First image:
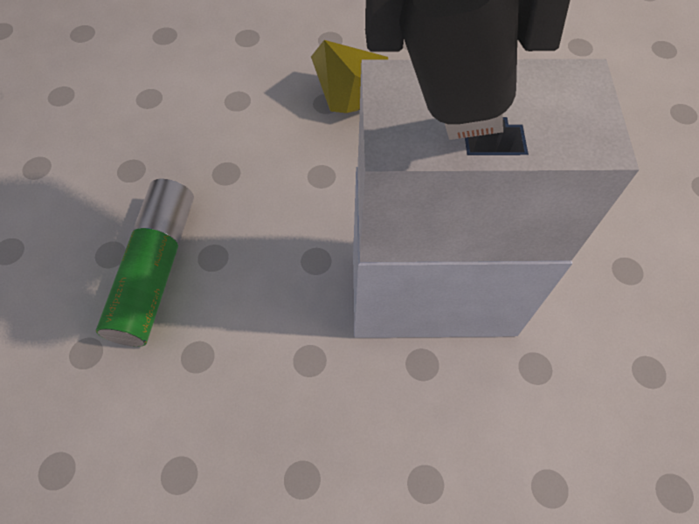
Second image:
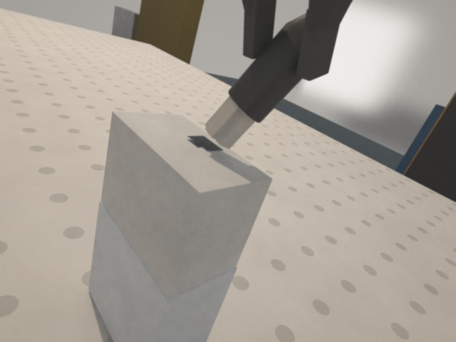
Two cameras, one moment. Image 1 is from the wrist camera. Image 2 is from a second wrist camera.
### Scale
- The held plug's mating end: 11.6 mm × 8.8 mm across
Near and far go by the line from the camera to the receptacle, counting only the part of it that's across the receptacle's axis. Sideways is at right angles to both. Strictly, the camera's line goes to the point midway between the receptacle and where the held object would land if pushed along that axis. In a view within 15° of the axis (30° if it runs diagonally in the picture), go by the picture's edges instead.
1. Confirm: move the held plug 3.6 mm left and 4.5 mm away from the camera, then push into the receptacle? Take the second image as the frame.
No. Tilt the held plug's tail end 24.5° left, pivoting on its tip. Then make that move, and push it straight in.
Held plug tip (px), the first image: (474, 122)
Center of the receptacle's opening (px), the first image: (495, 139)
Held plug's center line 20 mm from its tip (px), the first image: (468, 83)
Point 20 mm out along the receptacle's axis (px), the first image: (518, 74)
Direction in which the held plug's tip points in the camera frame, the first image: [0.27, 0.14, 0.95]
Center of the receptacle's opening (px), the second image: (205, 143)
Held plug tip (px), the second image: (216, 137)
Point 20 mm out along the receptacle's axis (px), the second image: (219, 94)
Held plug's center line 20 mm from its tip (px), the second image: (252, 97)
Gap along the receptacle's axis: 5.3 mm
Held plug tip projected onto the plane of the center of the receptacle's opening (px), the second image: (212, 149)
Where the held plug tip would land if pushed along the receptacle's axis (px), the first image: (470, 137)
